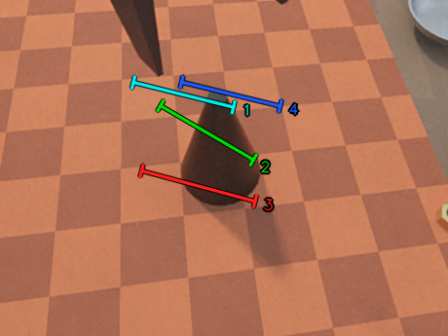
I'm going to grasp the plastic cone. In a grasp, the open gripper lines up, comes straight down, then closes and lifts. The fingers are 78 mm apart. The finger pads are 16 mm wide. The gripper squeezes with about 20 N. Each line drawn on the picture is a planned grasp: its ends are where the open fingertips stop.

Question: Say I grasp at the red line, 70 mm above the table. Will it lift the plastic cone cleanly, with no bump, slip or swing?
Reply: No
